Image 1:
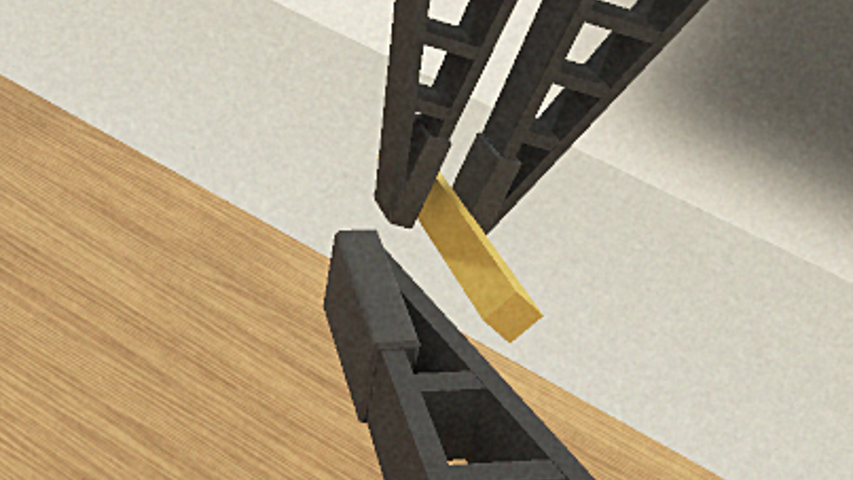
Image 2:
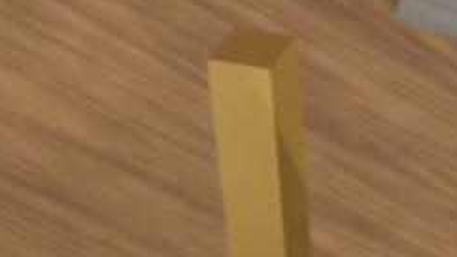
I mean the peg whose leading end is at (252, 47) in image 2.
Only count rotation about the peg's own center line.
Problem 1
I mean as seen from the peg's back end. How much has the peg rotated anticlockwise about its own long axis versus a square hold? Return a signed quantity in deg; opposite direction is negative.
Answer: 25

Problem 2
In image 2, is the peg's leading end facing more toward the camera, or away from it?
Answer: toward

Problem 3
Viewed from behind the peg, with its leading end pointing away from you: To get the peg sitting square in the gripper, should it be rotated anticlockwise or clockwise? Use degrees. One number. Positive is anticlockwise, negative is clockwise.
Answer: -25

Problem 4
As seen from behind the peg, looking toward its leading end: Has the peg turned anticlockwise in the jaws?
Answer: yes

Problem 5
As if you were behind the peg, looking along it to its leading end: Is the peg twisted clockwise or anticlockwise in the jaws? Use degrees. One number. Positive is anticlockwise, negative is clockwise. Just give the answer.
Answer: 25
